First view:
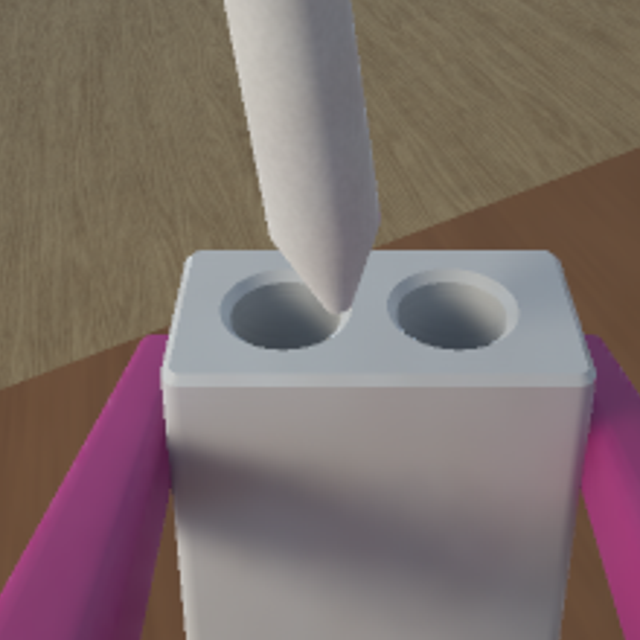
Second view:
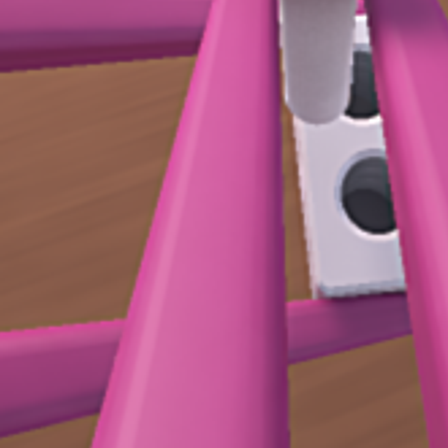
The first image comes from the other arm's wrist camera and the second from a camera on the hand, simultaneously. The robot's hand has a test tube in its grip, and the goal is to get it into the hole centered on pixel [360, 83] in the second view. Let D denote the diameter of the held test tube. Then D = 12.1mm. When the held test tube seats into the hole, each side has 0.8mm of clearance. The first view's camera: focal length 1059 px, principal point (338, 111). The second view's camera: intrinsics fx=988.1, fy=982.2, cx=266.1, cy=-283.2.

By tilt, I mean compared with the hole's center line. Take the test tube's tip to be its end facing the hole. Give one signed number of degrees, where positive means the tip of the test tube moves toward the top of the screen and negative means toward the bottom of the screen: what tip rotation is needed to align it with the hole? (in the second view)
8
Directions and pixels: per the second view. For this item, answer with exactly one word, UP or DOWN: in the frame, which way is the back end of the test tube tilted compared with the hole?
UP
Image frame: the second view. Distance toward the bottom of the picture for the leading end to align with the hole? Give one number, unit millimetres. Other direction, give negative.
-7
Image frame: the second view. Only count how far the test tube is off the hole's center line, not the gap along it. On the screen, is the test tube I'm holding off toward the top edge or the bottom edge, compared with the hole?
bottom
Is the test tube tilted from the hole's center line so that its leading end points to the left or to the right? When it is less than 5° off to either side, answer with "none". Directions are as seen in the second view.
none
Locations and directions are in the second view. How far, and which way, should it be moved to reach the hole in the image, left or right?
9 mm right
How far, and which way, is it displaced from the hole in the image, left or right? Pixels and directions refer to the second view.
9 mm left
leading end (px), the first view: (338, 305)
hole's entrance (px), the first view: (285, 307)
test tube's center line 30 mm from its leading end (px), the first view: (298, 61)
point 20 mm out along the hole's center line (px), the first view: (282, 166)
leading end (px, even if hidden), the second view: (316, 113)
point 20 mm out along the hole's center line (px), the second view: (366, 55)
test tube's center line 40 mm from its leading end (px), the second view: (317, 22)
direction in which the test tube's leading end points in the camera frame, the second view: [0.03, 0.67, 0.74]
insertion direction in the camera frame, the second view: [0.03, 0.56, 0.83]
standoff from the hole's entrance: 8 mm
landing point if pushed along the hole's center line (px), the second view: (316, 122)
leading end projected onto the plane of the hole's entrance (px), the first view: (338, 359)
